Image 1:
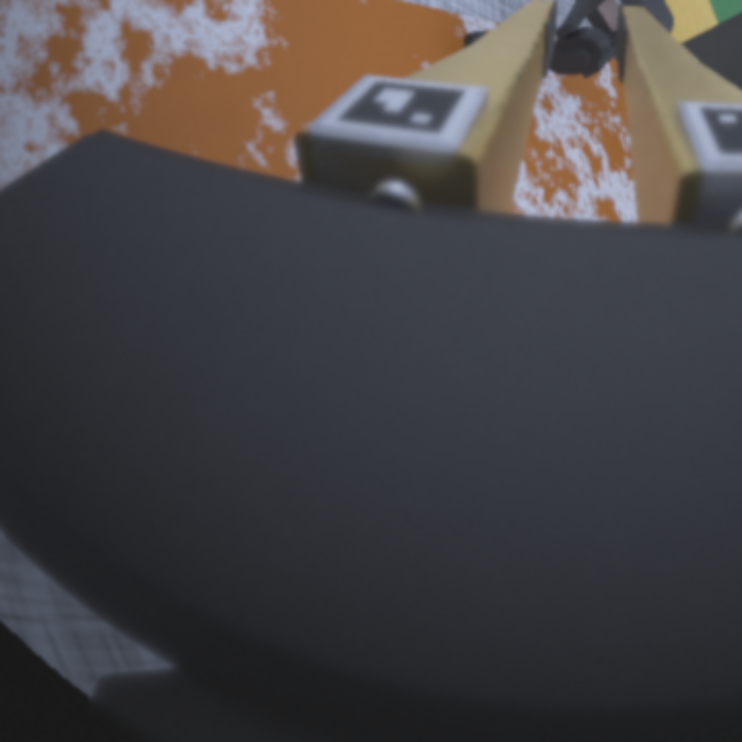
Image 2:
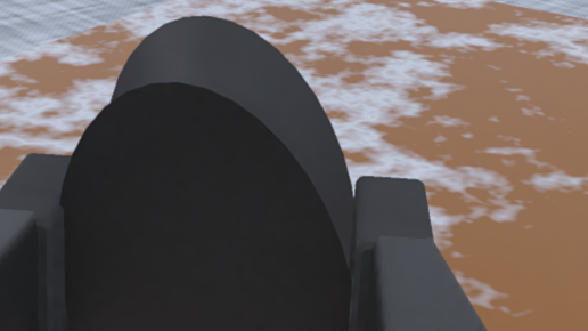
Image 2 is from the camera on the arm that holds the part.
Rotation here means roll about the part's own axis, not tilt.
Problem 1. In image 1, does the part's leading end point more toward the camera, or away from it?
Toward
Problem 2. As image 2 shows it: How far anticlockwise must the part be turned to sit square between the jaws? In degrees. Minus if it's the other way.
-15
